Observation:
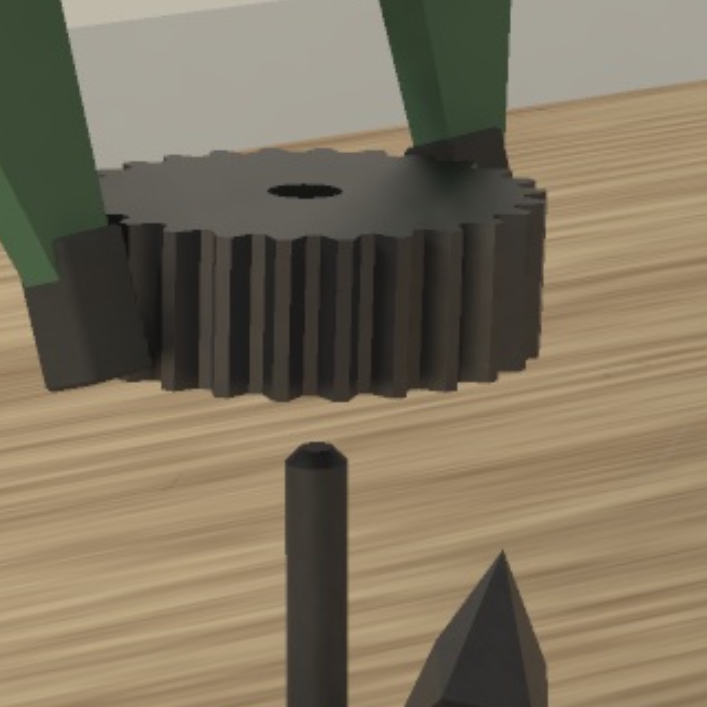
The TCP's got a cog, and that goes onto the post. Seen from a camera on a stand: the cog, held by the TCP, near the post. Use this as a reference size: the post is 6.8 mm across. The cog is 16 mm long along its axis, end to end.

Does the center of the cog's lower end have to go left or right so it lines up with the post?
right
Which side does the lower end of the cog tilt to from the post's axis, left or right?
left
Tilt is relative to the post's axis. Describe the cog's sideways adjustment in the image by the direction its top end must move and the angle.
Left, 2°
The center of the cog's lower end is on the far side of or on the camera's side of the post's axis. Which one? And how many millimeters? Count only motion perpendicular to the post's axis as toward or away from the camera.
camera's side, 2 mm
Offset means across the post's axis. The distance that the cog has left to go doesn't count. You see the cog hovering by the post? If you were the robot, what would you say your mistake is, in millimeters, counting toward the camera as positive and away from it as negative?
+2 mm
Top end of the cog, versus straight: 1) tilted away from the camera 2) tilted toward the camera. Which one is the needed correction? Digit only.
2
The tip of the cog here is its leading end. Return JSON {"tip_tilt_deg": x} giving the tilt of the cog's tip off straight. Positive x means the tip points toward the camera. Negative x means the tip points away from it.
{"tip_tilt_deg": 2}
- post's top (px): [316, 446]
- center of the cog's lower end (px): [301, 343]
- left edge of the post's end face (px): [299, 446]
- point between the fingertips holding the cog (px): [299, 322]
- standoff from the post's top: 12 mm
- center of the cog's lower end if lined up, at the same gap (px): [316, 338]
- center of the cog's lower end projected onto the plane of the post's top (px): [302, 451]
